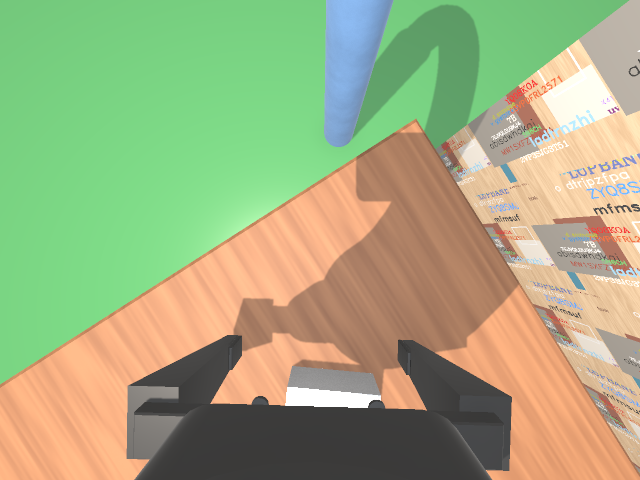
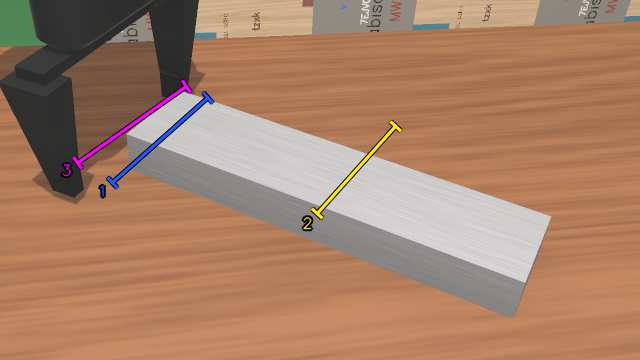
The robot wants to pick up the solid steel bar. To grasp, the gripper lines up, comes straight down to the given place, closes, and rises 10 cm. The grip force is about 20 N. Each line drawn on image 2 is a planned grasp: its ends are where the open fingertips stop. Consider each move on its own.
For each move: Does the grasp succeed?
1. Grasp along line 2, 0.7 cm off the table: No.
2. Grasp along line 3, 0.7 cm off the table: No.
